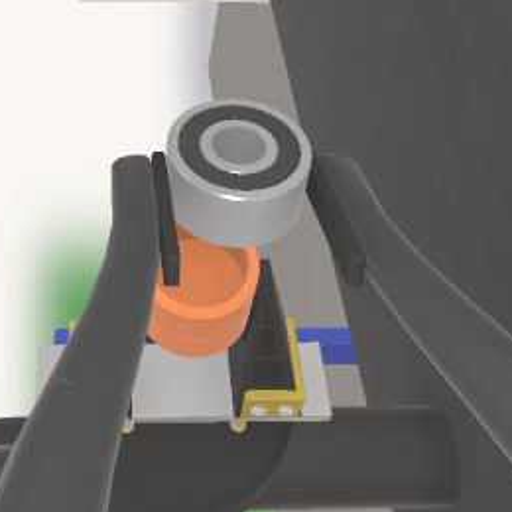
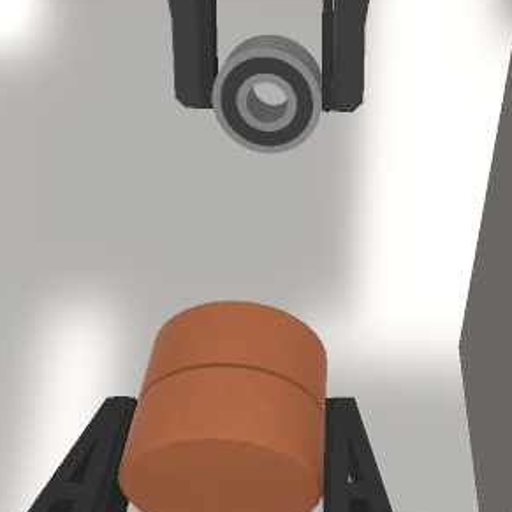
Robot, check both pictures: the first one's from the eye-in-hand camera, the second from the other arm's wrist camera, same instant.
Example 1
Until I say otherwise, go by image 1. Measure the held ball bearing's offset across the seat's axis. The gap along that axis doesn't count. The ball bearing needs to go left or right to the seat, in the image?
Left
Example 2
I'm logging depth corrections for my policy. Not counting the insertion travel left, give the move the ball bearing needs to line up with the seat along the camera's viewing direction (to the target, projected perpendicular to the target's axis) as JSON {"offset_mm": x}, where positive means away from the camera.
{"offset_mm": 15.7}
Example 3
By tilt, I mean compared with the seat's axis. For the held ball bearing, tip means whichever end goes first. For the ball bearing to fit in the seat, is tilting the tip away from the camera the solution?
Yes
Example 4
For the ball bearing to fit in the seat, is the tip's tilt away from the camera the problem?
No
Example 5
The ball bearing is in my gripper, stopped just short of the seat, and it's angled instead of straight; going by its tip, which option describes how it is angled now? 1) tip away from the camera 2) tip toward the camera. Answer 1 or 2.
2
